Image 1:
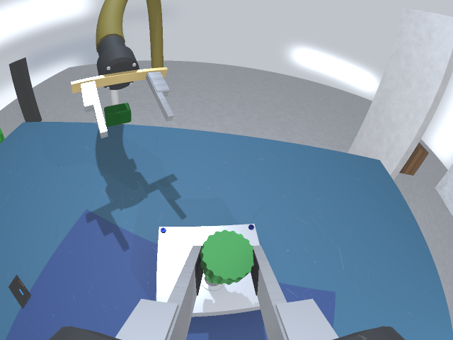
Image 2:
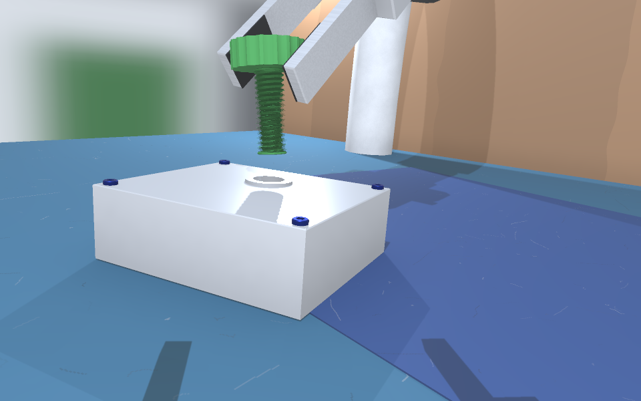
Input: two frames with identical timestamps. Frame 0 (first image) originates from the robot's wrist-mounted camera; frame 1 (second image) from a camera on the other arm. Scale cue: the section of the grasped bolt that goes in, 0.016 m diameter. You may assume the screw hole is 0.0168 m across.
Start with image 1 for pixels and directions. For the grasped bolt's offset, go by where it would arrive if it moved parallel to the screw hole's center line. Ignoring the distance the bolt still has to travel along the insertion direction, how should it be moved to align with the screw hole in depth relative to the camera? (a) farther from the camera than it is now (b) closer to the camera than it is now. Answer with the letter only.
a

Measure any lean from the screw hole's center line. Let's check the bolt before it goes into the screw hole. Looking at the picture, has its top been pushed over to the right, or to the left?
Right

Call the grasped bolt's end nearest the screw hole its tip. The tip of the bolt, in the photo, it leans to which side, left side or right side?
left

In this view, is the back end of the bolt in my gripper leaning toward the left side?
No
